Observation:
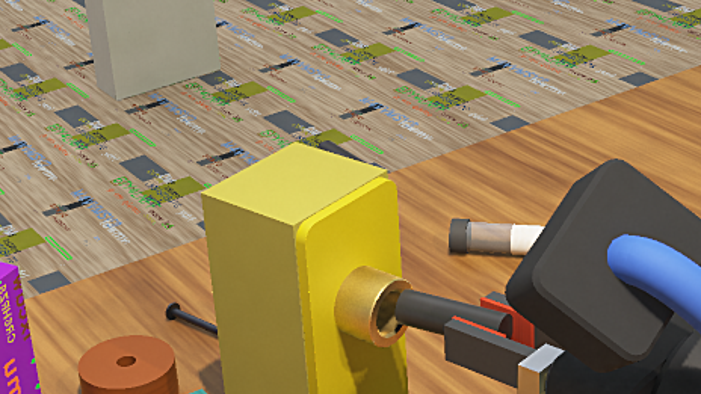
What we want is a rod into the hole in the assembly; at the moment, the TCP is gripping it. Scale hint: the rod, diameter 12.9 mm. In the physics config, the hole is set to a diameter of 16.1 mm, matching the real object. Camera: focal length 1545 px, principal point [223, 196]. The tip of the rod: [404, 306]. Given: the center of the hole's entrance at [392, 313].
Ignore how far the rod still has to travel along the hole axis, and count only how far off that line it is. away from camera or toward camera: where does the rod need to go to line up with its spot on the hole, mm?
toward camera, 3 mm
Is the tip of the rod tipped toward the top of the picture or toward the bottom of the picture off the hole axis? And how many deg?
6 degrees down
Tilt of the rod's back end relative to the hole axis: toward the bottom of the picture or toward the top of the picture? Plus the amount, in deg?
6 degrees up
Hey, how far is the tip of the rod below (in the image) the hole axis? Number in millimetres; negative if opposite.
-4
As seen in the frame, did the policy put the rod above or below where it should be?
Above
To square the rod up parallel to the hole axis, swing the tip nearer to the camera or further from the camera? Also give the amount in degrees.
7 degrees further
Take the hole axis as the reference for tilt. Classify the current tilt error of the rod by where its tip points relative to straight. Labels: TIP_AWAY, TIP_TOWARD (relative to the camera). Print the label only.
TIP_TOWARD
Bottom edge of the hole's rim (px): [384, 334]
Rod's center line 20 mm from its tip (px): [454, 319]
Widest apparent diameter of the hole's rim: 45 px
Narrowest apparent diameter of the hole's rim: 25 px
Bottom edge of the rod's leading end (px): [399, 323]
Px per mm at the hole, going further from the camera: 1.6
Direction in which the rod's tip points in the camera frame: [-0.81, -0.19, 0.55]
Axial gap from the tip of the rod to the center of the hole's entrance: 1 mm
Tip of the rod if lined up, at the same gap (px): [395, 314]
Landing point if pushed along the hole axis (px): [401, 305]
